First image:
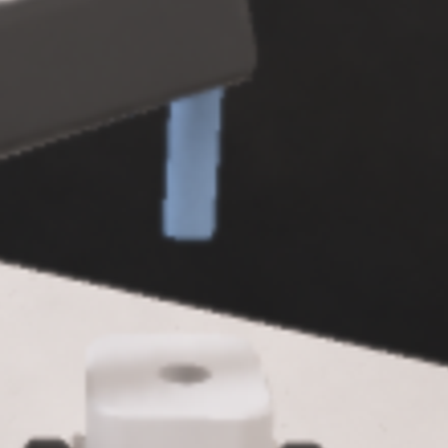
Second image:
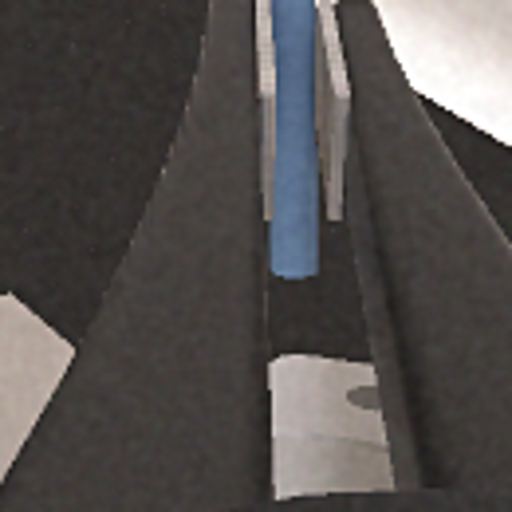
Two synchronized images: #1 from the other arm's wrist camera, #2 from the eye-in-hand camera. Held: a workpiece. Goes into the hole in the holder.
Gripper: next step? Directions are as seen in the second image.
Move the workpiece 10.1 mm to the right and 2.6 mm nearer to the camera. Then slide it straight in.
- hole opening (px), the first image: (184, 373)
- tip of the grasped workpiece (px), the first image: (188, 233)
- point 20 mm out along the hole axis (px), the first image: (189, 209)
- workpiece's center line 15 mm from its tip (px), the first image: (195, 111)
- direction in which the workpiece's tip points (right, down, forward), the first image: [-0.03, 0.97, 0.26]
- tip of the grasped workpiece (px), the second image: (294, 269)
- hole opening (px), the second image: (372, 398)
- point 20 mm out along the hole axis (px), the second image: (375, 237)
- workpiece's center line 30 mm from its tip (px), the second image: (291, 33)
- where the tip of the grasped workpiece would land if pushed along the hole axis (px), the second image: (292, 383)
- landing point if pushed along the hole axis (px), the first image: (184, 344)
